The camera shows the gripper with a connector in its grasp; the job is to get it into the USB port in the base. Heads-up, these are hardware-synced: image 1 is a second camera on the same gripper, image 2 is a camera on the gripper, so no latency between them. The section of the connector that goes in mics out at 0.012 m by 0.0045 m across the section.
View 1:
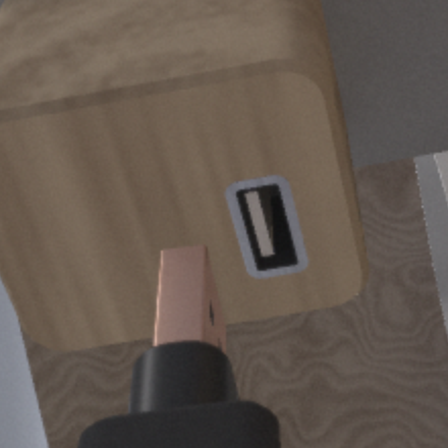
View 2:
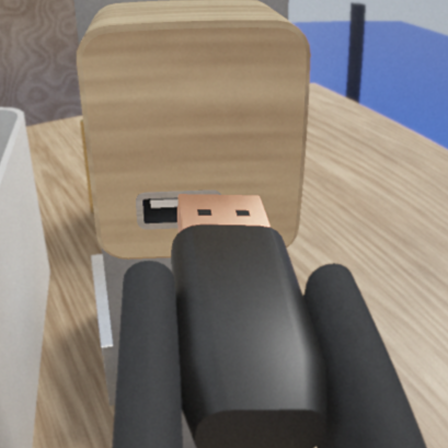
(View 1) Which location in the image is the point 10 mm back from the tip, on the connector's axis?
(191, 375)
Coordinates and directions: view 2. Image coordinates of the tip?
(218, 207)
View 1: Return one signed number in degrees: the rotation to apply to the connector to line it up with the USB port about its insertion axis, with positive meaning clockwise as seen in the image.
-3
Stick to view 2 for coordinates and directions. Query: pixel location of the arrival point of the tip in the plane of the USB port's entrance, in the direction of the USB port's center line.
(210, 172)
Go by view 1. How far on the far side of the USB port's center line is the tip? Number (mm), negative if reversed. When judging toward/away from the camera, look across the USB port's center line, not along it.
-3.8
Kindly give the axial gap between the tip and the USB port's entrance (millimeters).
12.4
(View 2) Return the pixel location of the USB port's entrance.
(179, 209)
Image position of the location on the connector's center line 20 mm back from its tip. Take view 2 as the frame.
(235, 288)
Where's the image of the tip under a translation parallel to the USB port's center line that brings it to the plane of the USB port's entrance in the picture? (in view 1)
(198, 203)
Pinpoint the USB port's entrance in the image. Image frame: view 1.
(267, 228)
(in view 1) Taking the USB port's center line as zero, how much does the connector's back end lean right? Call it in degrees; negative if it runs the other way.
0
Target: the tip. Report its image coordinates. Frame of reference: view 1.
(194, 289)
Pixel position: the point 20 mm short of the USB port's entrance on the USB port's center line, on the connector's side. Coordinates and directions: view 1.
(274, 380)
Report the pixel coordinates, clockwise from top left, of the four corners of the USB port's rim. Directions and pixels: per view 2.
(142, 198), (215, 195), (215, 221), (143, 223)
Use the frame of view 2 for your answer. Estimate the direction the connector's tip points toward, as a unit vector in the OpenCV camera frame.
[0.06, -0.61, 0.79]
